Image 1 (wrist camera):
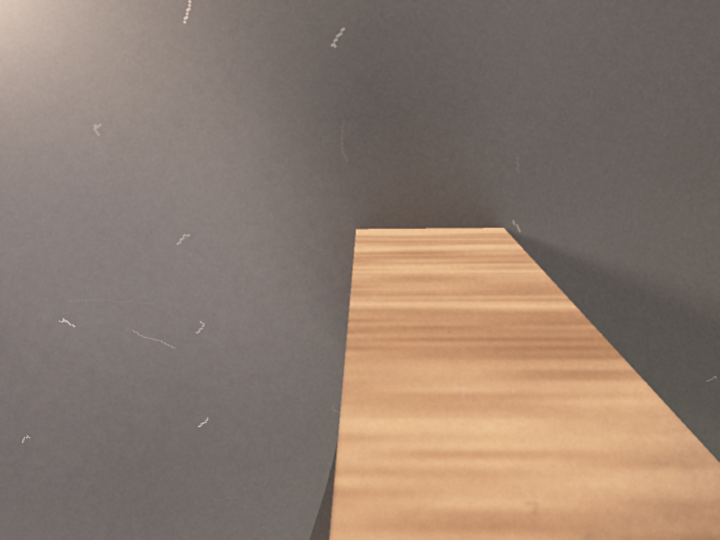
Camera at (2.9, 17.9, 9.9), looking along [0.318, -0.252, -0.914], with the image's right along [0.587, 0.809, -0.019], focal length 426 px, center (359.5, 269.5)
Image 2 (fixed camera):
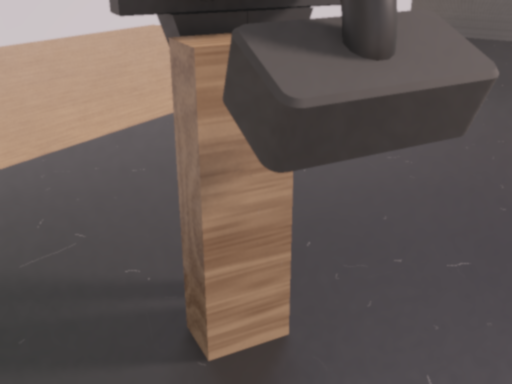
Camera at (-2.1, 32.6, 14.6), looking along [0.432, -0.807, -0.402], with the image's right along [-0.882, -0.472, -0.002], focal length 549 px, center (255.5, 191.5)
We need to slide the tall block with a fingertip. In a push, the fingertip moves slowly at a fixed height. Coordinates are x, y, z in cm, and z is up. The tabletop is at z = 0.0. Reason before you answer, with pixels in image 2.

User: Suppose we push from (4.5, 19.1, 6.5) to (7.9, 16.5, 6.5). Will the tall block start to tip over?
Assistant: Center of mass: (234, 201)
Path: (272, 235) to (222, 186)
The push is 6.5 cm up, and the edge of the base is 1.2 cm past the center of mass.
Tipping takes table friction over about 0.2, and most tables have more.
Answer: Yes.
